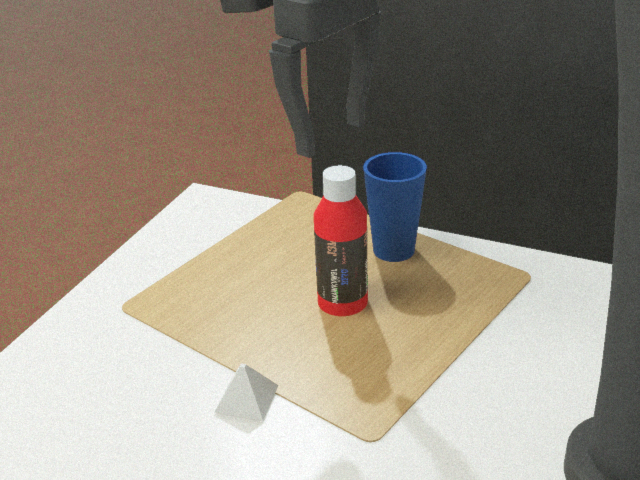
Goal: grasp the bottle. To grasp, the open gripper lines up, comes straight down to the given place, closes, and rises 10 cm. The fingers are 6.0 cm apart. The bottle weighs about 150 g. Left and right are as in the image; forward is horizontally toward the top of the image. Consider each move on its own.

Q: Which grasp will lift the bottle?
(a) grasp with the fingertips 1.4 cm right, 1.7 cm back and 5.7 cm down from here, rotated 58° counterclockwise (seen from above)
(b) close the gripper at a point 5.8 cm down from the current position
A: (b)
